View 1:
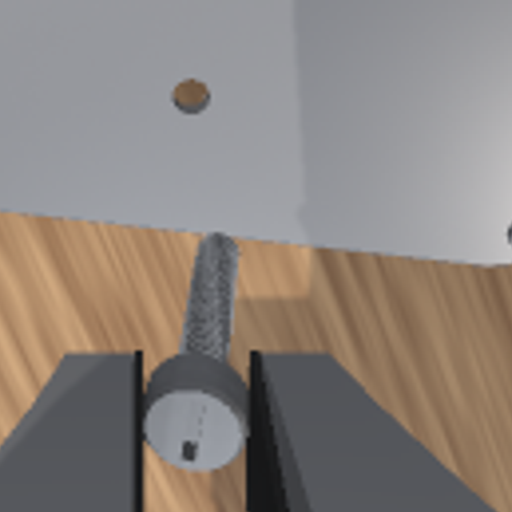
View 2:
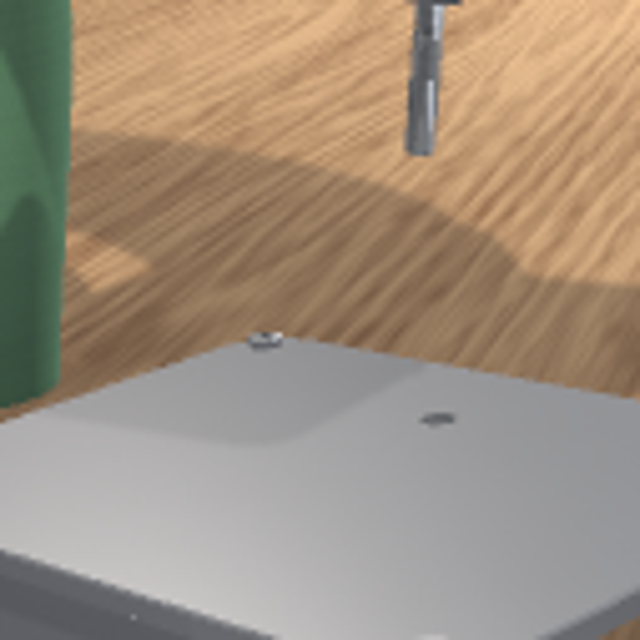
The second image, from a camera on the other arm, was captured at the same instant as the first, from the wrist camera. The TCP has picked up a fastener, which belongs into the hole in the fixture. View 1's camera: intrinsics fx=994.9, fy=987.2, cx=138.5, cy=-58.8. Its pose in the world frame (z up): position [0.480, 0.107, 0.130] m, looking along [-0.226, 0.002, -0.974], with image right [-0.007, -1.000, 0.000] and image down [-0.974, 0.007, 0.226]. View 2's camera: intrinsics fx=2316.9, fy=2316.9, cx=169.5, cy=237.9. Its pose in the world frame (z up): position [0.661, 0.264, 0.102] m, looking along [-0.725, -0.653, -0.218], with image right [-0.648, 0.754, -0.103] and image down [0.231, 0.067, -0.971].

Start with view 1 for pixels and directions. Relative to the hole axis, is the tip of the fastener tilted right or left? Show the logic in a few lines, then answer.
Tip at (218, 250)
20 mm back along its center line: (196, 405)
If it were straight, that would be at (239, 396)
The difference has a component of 44.1 px left
At about 13.8 px/mm, that's 44.1 / 13.8 = 3.2 mm
Its back end leans asin(3.2 / 20) = 9° that way, so its tip points right
So: Right
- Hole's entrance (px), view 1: (191, 96)
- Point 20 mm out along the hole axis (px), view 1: (200, 168)
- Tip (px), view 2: (418, 152)
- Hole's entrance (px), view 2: (438, 419)
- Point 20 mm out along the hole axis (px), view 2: (425, 265)
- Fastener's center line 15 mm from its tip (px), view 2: (428, 32)
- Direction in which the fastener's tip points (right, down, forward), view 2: [-0.05, 0.96, 0.28]
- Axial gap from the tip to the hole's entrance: 33.9 mm
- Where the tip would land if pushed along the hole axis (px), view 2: (440, 415)
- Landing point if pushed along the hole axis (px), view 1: (197, 107)
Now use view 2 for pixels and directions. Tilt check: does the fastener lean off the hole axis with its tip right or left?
Left
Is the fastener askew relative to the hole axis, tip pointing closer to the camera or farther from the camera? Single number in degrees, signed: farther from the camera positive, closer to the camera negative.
3
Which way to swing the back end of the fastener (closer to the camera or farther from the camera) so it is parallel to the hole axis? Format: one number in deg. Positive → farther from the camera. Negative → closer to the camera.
3
